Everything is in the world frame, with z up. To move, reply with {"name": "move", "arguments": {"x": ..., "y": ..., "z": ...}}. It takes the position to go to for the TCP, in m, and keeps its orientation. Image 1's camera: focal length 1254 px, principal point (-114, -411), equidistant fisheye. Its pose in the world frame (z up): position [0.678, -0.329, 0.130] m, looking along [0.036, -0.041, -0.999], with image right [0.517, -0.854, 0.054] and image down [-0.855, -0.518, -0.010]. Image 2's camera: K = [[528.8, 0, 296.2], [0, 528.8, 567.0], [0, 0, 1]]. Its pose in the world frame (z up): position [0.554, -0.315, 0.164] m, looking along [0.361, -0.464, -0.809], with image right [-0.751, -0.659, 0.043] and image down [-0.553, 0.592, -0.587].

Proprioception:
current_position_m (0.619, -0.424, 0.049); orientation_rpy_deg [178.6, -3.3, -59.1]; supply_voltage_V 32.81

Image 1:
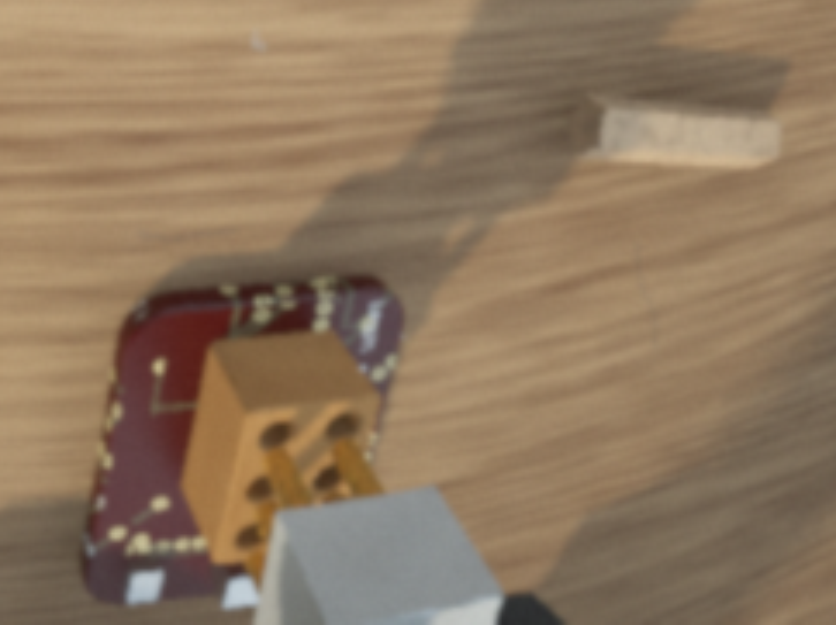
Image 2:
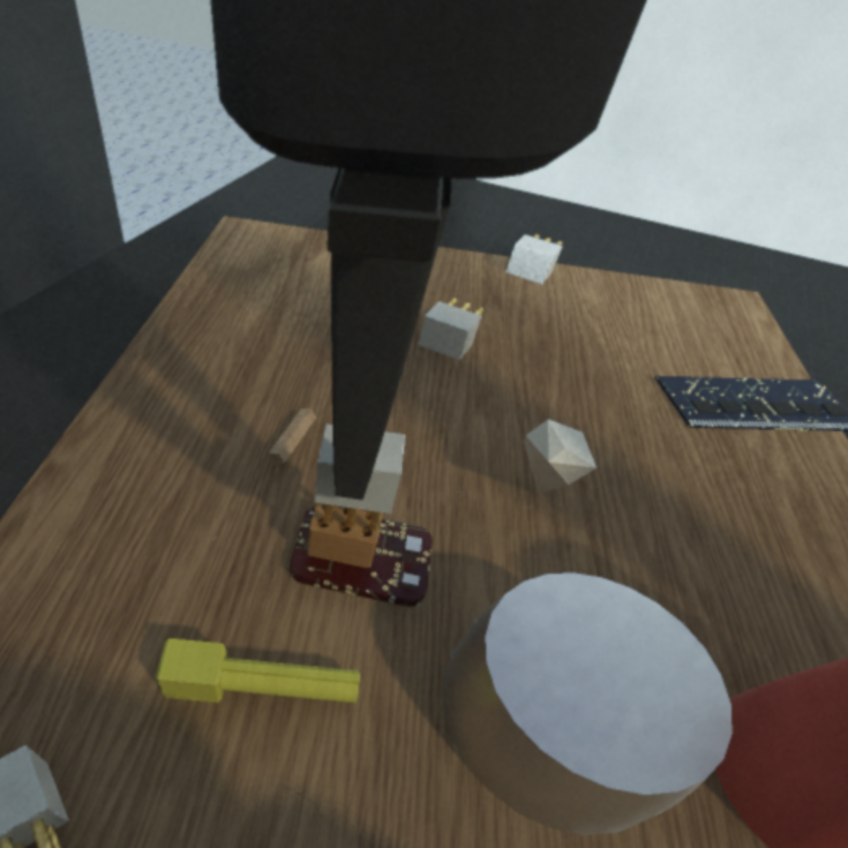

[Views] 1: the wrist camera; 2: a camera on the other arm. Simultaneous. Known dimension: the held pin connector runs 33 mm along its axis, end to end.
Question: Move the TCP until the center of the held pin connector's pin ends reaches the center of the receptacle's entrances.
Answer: {"name": "move", "arguments": {"x": 0.620, "y": -0.423, "z": 0.047}}
